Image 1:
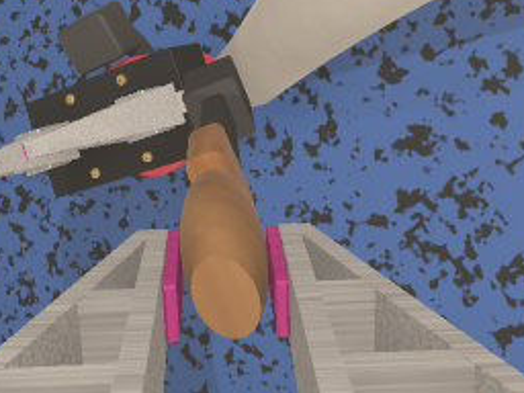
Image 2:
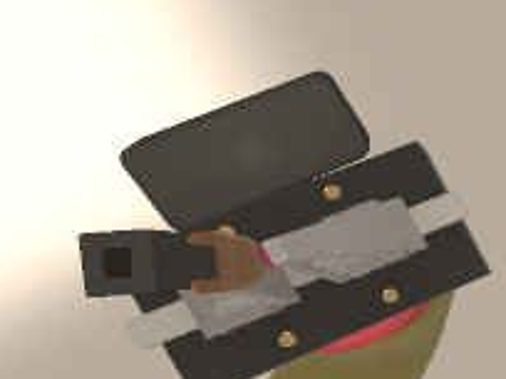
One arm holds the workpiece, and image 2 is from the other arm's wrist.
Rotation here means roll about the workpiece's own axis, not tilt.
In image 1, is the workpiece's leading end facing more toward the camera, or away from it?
Away
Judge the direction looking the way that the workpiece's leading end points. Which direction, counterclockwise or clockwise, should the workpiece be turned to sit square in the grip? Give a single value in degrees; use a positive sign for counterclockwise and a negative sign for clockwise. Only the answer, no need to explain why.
-20
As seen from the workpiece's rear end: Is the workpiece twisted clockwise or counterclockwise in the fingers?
Counterclockwise
